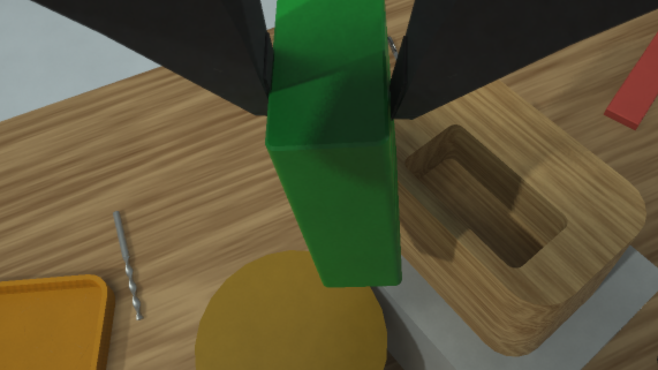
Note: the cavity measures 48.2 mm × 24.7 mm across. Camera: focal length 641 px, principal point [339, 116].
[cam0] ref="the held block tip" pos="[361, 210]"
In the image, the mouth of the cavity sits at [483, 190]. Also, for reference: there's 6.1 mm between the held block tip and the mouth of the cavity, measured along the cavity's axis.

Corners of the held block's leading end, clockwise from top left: [327, 147], [394, 143], [400, 284], [324, 286]
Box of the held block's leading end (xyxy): [324, 143, 400, 286]
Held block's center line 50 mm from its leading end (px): [342, 119]
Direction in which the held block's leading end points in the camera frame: [0.11, 0.54, 0.83]
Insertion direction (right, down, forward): [0.05, 0.59, 0.81]
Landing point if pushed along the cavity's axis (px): [361, 220]
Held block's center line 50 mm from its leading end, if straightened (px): [356, 109]
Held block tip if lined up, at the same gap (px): [485, 180]
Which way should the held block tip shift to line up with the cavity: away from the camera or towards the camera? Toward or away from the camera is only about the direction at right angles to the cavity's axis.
Away
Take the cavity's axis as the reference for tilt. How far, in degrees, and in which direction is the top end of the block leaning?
3° to the left
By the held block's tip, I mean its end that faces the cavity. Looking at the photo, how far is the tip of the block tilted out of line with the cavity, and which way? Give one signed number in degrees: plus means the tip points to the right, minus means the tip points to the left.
3°
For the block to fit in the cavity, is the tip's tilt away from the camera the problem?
Yes
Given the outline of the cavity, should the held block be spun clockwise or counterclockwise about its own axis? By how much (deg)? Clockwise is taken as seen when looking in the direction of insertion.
Counterclockwise, 40 deg
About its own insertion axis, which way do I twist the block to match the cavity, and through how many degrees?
Counterclockwise, through 40 degrees.
